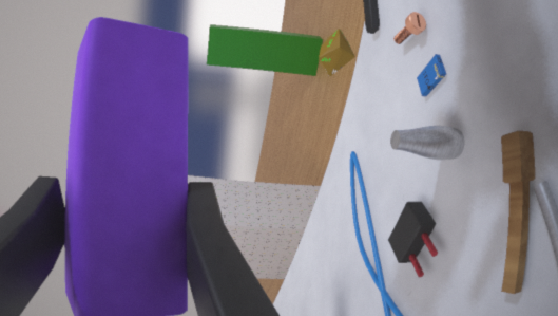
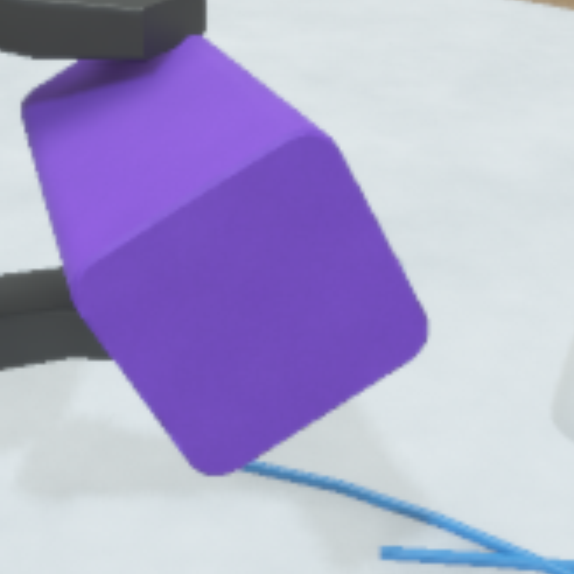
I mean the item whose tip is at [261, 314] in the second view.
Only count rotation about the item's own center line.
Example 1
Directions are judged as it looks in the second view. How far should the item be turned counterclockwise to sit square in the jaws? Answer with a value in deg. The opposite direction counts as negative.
-26
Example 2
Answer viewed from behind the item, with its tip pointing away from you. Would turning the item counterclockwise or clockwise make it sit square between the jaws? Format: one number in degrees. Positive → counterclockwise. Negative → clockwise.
26
